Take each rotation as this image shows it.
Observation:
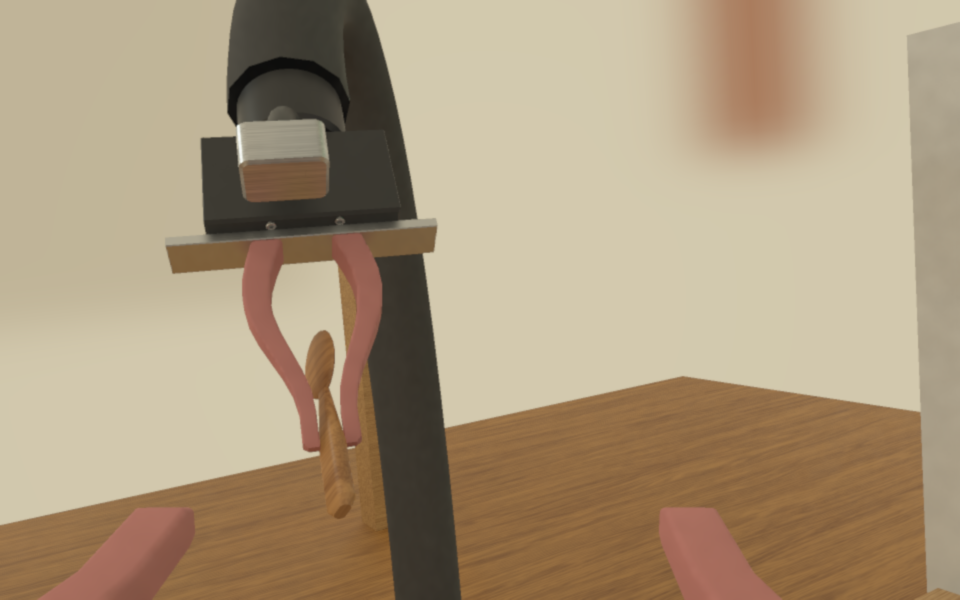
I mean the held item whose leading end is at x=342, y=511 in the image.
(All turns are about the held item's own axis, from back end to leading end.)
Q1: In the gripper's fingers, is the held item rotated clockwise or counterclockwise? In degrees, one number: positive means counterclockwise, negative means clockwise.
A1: -30
